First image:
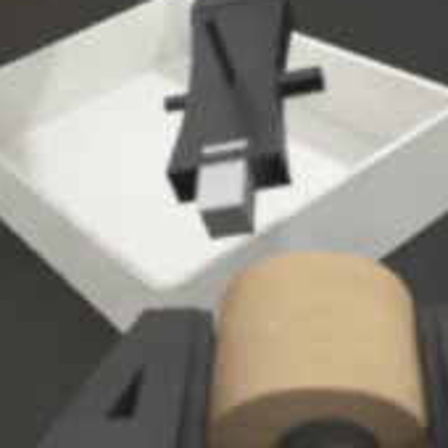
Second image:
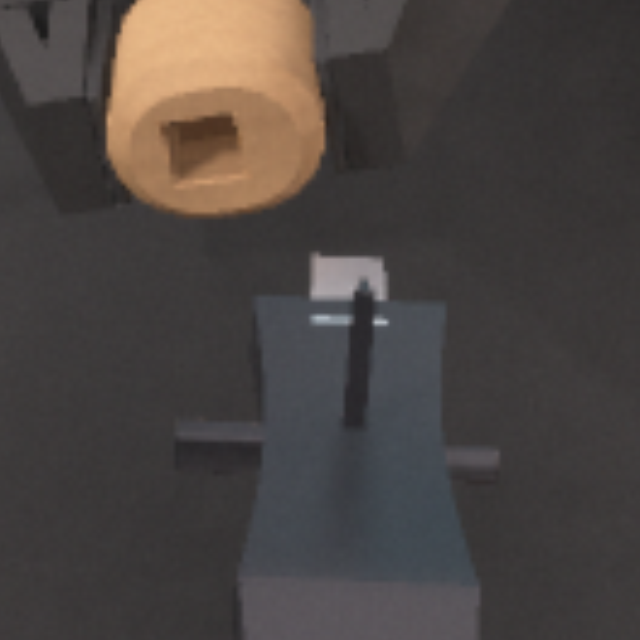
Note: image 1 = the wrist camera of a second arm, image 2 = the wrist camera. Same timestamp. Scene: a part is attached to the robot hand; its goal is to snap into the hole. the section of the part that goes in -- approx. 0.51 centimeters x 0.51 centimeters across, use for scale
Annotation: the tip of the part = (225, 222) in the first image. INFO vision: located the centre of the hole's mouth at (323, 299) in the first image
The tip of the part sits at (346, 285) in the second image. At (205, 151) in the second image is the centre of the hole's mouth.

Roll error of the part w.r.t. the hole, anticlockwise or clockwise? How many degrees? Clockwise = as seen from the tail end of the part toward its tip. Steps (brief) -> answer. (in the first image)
Across its tip, its midline runs from (202, 226) to (248, 218)
Matched to the hole, that would run from (201, 222) to (249, 222)
So it's rolled about 13° clockwise
Answer: clockwise, 13 degrees
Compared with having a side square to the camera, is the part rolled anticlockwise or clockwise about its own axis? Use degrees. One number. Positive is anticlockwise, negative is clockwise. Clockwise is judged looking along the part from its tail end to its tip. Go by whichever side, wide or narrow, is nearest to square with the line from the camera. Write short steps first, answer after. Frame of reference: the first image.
Across its tip, its midline runs from (202, 226) to (248, 218)
Square to the camera, that would run from (201, 220) to (249, 224)
So it's rolled about 20° clockwise
Answer: -20
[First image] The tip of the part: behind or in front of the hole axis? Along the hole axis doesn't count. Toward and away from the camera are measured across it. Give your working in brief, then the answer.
The first image: tip at (225, 222), hole at (323, 299)
The second image: tip at (346, 285), hole at (205, 151)
Let g be the gap along the axis, d the offset away from the first image's camera, and s the offset to the right in the first image
s ≈ -10.0 mm
In the first image it looks 8.1 mm out along the axis: 0.72 g - 0.69 d - 0.05 s = 8.1
In the second image it looks 9.4 mm out along the axis: 0.55 g + 0.8 d + 0.25 s = 9.4
Solving: g = 15.0 mm, d = 4.6 mm
Answer: behind
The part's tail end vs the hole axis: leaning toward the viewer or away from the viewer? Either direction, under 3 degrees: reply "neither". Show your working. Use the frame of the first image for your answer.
Tip at (225, 222)
30 mm back along its center line: (240, 48)
If it were straight, that would be at (240, 69)
The difference has a component of 21.5 px toward the viewer
At about 6.31 px/mm, that's 21.5 / 6.31 = 3.4 mm
Its tail end leans asin(3.4 / 30) = 7° that way, so its tip points away from the viewer
Answer: toward
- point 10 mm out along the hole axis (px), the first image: (321, 224)
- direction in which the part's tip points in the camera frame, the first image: [-0.01, 0.56, -0.83]
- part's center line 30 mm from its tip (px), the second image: (353, 545)
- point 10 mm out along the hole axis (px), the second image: (201, 223)
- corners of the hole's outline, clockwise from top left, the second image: (162, 126), (233, 115), (246, 174), (177, 185)
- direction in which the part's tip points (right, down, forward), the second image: [0.00, -0.48, 0.87]
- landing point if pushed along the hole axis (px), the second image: (339, 172)
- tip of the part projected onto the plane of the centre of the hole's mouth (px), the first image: (215, 331)
